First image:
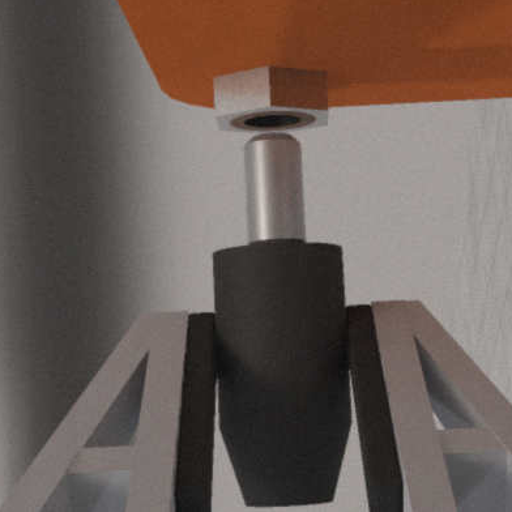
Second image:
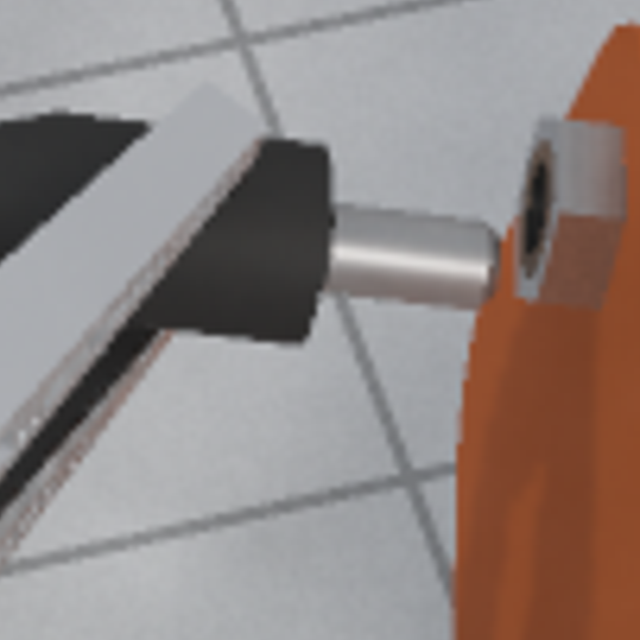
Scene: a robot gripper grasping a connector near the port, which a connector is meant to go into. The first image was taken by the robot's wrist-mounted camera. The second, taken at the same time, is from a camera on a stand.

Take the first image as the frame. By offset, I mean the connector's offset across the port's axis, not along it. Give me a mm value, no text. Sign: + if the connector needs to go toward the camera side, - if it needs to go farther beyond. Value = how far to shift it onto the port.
-4
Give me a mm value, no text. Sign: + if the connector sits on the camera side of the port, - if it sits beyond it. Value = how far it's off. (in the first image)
4
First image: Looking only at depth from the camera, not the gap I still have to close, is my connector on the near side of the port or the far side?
It's on the near side.
